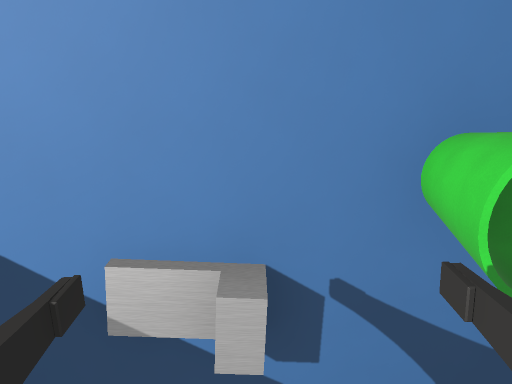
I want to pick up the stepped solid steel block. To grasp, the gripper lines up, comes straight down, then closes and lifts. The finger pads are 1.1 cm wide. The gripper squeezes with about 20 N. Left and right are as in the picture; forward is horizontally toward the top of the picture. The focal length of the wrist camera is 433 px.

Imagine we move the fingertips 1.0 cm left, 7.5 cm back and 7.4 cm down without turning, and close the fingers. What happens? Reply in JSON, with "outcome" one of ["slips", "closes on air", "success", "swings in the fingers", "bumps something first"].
{"outcome": "closes on air"}

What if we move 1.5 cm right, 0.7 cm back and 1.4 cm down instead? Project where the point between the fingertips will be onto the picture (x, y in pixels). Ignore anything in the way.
[304, 283]

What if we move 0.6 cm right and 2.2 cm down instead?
[278, 255]

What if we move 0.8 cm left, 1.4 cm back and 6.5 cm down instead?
[241, 246]

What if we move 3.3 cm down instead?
[259, 243]
